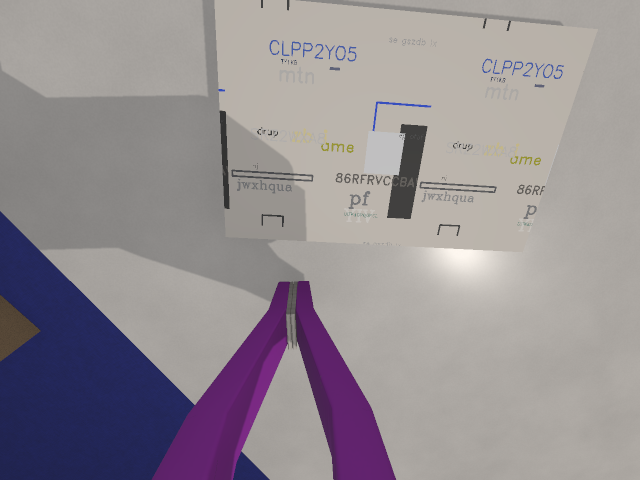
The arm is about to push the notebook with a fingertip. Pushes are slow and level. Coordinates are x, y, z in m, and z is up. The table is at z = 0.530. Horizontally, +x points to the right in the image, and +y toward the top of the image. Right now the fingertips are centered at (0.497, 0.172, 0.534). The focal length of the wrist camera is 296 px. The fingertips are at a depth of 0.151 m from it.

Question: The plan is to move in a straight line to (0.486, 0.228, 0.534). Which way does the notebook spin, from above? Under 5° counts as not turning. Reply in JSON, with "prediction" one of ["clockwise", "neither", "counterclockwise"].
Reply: {"prediction": "clockwise"}

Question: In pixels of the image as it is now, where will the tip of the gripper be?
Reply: (266, 186)

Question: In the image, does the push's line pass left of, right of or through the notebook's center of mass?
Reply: Left of it
